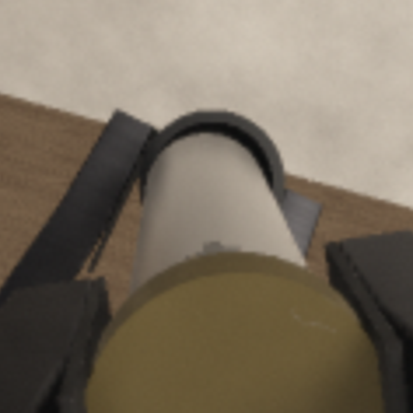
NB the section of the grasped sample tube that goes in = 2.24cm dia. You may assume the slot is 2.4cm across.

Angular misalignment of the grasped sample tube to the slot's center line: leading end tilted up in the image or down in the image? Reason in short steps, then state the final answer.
Leading end at (205, 191)
50 mm back along its center line: (215, 262)
If it were straight, that would be at (213, 209)
The difference has a component of 53.4 px down in the image
At about 7.23 px/mm, that's 53.4 / 7.23 = 7.4 mm
Its tail end leans asin(7.4 / 50) = 9° that way, so its leading end points up in the image
Answer: up
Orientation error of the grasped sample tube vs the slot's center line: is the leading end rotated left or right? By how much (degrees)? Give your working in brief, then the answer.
Leading end at (205, 191)
50 mm back along its center line: (215, 262)
If it were straight, that would be at (213, 209)
The difference has a component of 2.4 px right
At about 7.21 px/mm, that's 2.4 / 7.21 = 0.3 mm
Its tail end leans asin(0.3 / 50) = 0° that way
Answer: 0°
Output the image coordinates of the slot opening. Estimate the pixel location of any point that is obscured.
(212, 182)
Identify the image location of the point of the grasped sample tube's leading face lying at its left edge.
(152, 191)
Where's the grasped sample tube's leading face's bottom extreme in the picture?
(204, 242)
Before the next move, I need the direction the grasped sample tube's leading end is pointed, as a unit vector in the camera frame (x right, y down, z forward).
[-0.07, -0.12, 0.99]
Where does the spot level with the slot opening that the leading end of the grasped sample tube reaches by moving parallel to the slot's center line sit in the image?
(204, 189)
